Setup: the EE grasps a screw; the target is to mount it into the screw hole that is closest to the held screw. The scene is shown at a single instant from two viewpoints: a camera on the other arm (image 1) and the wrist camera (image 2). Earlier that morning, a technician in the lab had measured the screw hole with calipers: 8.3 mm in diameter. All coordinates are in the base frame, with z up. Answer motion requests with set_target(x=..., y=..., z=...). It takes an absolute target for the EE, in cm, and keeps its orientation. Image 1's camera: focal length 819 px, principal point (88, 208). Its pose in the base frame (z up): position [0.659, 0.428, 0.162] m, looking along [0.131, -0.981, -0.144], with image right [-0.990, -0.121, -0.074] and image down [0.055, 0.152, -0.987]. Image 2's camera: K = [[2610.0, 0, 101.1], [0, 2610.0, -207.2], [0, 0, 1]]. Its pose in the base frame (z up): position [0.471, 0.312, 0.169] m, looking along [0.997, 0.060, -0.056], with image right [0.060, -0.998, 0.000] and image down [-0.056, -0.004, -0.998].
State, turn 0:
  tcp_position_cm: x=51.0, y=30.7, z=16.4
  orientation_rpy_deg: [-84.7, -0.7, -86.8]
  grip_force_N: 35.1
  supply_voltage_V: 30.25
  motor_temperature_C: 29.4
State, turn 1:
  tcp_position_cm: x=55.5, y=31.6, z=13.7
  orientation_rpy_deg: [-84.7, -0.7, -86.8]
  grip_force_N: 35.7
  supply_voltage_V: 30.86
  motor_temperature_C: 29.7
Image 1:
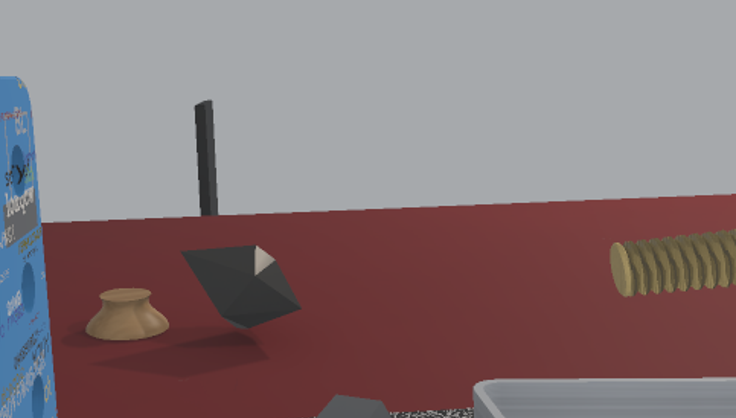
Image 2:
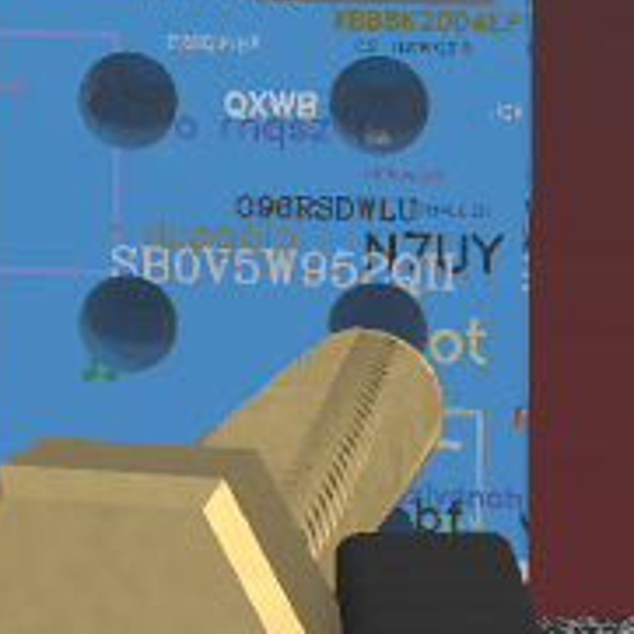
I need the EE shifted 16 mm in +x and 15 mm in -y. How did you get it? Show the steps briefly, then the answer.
Now at x=55.5, y=31.6, z=13.7
Move by x=1.6, y=-1.5, z=0.0
x: 55.5 + 1.6 = 57.1
y: 31.6 - 1.5 = 30.1
z: 13.7 + 0.0 = 13.7
Final answer: set_target(x=57.1, y=30.1, z=13.7)

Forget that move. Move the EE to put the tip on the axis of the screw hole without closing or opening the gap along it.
set_target(x=55.5, y=31.6, z=13.7)

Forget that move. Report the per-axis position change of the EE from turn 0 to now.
x=4.5, y=0.9, z=-2.7

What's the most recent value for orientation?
[-84.7, -0.7, -86.8]
